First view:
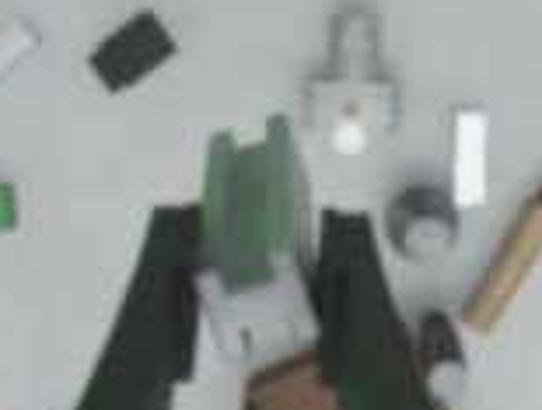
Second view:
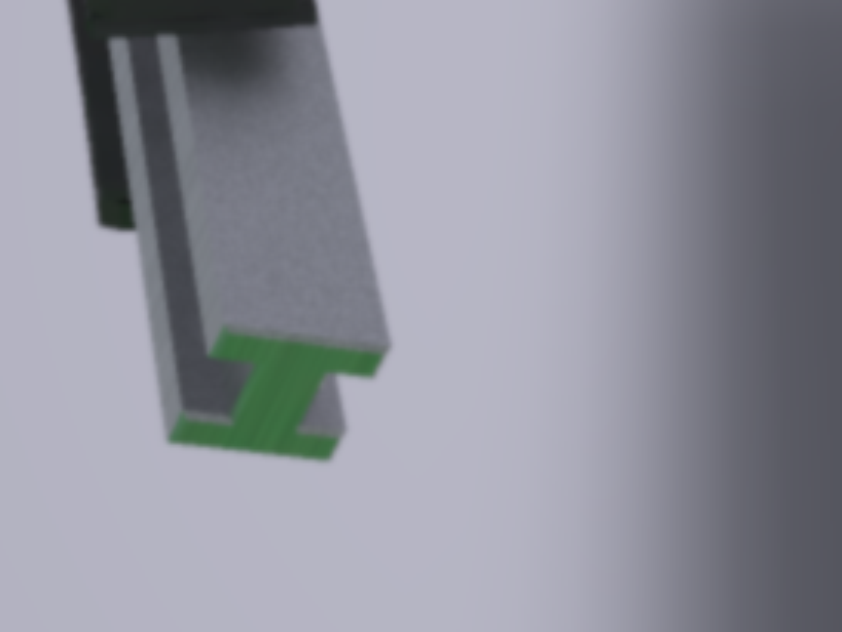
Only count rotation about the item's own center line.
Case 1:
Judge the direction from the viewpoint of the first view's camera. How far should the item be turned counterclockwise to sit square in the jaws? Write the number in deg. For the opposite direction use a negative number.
-19.6
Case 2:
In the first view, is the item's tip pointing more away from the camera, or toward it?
Away
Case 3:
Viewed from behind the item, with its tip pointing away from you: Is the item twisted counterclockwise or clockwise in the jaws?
Counterclockwise
